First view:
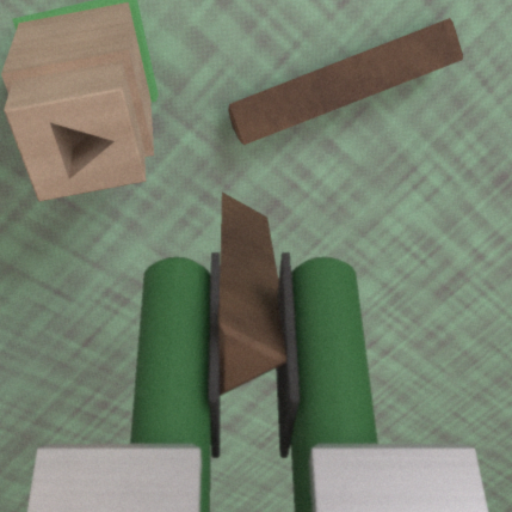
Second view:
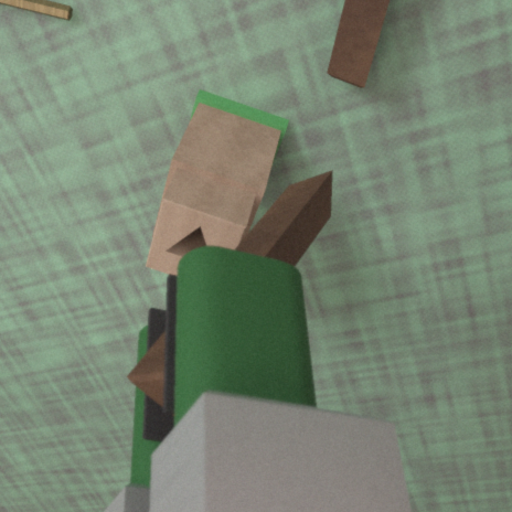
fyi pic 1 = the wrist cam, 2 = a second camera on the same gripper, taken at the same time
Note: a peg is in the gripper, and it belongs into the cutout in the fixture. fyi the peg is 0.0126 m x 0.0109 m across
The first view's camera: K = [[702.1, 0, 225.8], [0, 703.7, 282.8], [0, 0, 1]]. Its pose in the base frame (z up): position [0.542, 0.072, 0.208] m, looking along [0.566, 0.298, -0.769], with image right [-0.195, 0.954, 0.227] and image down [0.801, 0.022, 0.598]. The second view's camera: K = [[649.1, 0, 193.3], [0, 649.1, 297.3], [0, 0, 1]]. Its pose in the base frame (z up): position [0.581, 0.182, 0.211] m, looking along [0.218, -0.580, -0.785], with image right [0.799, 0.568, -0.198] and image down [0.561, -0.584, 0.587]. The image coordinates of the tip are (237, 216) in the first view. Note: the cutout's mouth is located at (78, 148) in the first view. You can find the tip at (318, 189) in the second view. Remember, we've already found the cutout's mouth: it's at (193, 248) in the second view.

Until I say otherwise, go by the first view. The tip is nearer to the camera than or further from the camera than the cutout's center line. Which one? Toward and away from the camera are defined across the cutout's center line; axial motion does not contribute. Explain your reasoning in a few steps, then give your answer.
The first view: tip at (237, 216), cutout at (78, 148)
The second view: tip at (318, 189), cutout at (193, 248)
Let g be the gap along the axis, d the offset away from the first view's camera, and s the offset to the right in the first view
s ≈ 35.1 mm
In the first view it looks 10.3 mm out along the axis: 0.47 g + 0.86 d - 0.2 s = 10.3
In the second view it looks -23.6 mm out along the axis: 0.66 g + 0.08 d - 0.75 s = -23.6
Solving: g = 1.8 mm, d = 19.2 mm
Answer: further

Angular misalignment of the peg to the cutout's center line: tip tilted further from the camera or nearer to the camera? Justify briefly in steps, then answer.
If it were straight, the peg would be seen about 34° from end-on
It's seen about 18° from end-on
Its back end leans 34 - 18 = 16° nearer to the camera, so its tip points further from the camera
Answer: further

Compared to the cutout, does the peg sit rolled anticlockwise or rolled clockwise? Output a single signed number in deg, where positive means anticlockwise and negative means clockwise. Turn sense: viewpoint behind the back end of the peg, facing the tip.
-9

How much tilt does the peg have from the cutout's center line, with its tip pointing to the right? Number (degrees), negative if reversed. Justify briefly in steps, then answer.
Tip at (237, 216)
50 mm back along its center line: (241, 303)
If it were straight, that would be at (270, 365)
The difference has a component of 28.9 px to the left
At about 5.53 px/mm, that's 28.9 / 5.53 = 5.2 mm
Its back end leans asin(5.2 / 50) = 6° that way, so its tip points to the right
Answer: 6
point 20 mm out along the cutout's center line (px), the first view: (72, 196)
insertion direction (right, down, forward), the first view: [-0.11, -0.62, 0.77]
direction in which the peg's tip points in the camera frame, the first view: [0.00, -0.39, 0.92]
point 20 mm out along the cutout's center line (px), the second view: (175, 297)
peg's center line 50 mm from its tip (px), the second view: (217, 317)
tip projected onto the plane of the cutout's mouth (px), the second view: (319, 185)
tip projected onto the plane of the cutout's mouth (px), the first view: (236, 212)
